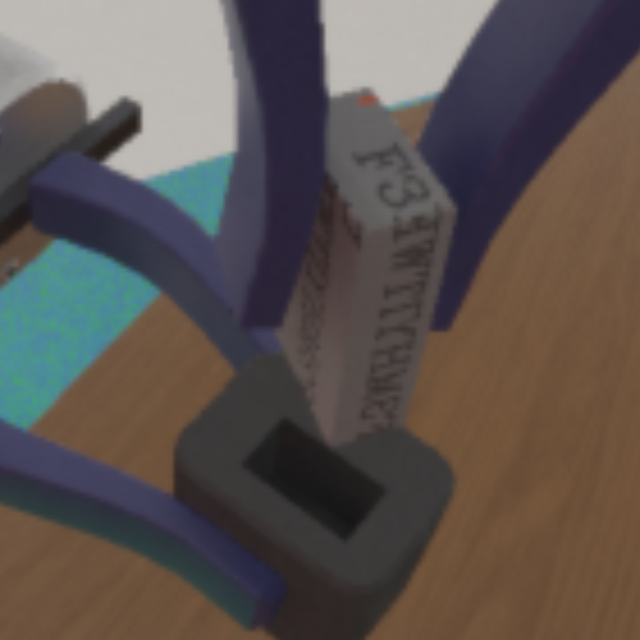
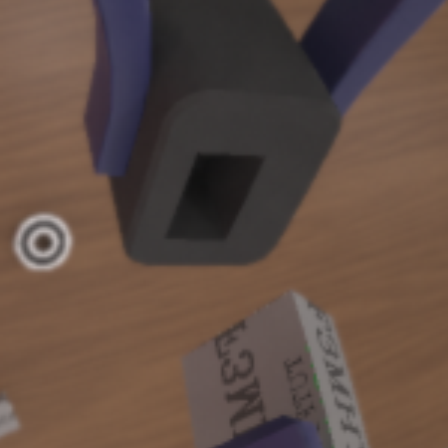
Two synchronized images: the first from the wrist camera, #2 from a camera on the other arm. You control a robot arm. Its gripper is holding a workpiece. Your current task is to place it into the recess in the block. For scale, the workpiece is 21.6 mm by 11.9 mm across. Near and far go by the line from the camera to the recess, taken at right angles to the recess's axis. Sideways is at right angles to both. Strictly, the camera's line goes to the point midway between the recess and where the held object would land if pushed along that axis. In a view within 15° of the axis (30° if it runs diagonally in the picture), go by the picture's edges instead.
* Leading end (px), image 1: (337, 377)
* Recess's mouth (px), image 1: (314, 477)
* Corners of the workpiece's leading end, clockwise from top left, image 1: (273, 332), (344, 311), (404, 425), (329, 449)
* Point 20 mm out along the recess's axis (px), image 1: (331, 410)
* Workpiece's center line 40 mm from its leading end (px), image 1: (364, 178)
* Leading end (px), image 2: (255, 335)
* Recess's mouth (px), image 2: (213, 199)
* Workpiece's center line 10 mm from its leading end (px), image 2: (269, 392)
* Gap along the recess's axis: 28.0 mm
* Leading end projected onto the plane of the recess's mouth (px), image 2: (214, 198)
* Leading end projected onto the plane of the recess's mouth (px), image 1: (313, 475)

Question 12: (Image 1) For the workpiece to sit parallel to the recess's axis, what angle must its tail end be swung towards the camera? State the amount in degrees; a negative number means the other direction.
-1

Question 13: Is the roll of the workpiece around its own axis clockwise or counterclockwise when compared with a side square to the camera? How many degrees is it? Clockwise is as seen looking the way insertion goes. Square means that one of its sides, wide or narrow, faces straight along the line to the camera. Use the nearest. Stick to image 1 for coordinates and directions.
Counterclockwise, 31°

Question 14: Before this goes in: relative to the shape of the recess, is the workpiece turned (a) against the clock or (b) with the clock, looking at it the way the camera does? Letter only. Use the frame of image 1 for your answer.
b

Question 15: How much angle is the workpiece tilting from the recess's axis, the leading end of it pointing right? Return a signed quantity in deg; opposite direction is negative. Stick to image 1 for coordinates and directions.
+3

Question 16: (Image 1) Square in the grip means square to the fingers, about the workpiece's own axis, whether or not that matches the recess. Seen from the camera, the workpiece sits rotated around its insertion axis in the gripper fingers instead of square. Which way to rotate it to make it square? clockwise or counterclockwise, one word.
clockwise
